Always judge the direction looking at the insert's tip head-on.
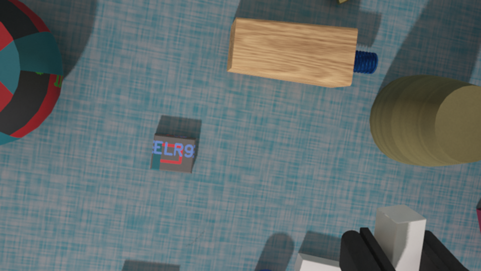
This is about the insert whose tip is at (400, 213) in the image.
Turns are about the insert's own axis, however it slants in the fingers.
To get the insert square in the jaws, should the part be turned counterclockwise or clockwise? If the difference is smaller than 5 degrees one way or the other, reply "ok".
Clockwise
